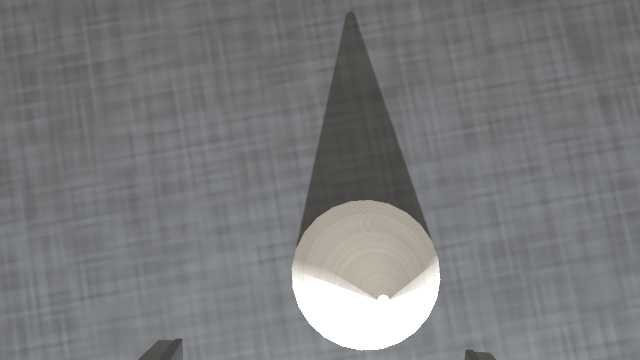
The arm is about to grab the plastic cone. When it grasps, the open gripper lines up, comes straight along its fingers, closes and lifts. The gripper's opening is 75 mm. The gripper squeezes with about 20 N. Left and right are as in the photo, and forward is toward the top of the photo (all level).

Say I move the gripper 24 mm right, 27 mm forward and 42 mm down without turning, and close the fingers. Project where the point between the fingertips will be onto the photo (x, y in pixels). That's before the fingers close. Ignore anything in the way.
(389, 245)

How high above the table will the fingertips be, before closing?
42 mm

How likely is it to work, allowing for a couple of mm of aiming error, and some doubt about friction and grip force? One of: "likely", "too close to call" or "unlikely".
unlikely
